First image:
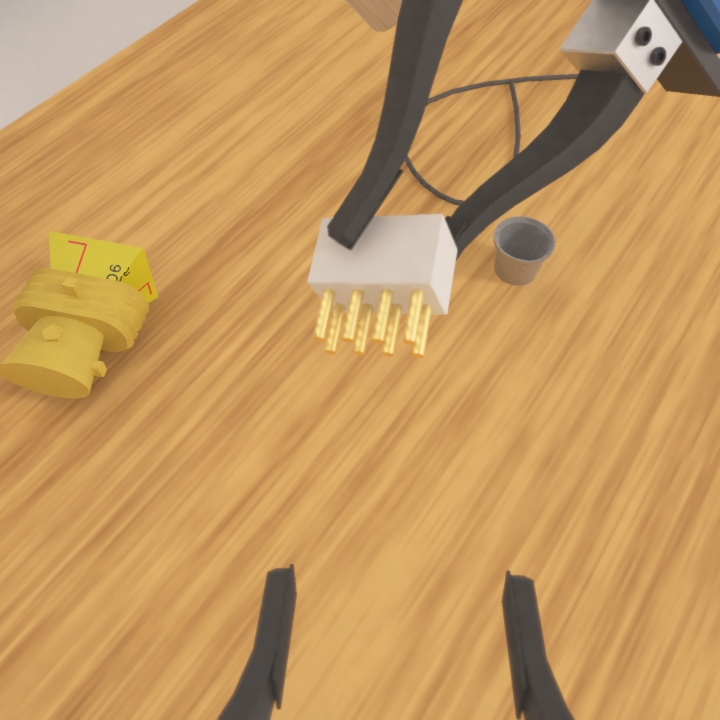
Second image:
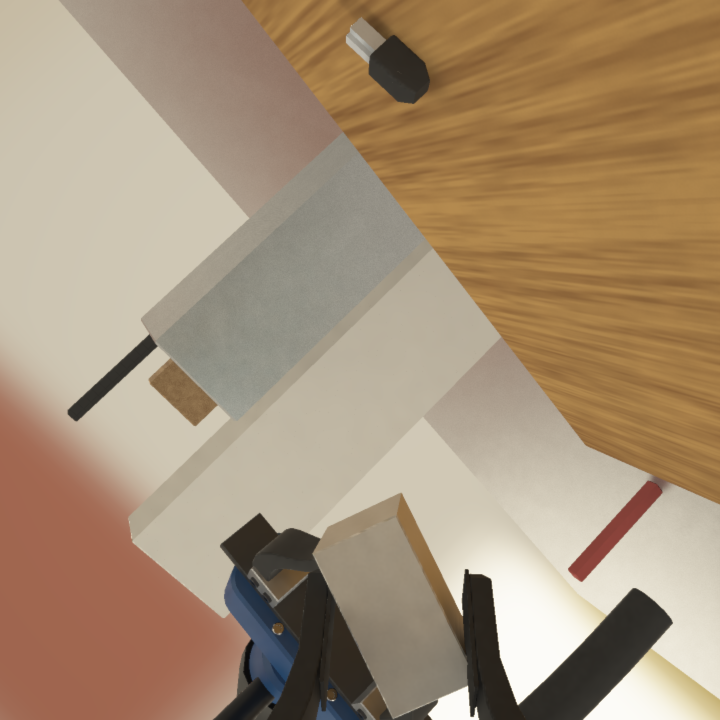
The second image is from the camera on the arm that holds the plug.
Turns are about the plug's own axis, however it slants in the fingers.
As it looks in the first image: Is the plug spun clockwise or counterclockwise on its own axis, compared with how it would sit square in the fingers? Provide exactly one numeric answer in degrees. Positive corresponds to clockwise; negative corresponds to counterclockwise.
27
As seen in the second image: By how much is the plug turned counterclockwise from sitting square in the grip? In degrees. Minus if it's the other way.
27
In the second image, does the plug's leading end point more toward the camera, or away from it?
away
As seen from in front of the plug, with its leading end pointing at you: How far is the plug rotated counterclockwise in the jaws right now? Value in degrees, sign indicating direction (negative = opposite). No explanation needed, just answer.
-27
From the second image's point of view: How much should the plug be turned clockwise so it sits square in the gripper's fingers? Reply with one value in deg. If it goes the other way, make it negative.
27
